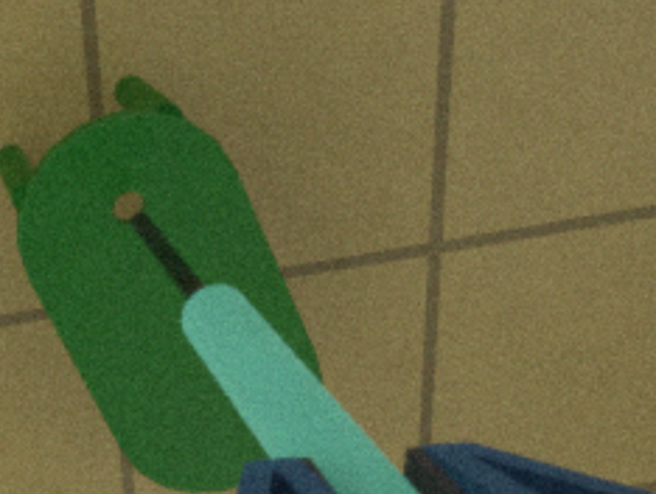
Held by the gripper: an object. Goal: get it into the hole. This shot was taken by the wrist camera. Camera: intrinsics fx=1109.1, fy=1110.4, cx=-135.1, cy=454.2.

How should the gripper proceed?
It's lined up and straight, so push it straight in.

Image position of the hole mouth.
(130, 208)

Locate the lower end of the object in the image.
(134, 213)

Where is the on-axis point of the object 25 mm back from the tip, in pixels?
(178, 269)

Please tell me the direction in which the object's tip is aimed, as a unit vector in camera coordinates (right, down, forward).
[0.01, -0.46, 0.89]

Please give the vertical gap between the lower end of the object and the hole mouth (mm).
2.7

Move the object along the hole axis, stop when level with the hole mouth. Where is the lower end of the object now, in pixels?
(130, 208)

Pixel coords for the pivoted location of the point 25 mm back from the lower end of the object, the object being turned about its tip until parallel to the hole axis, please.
(178, 269)
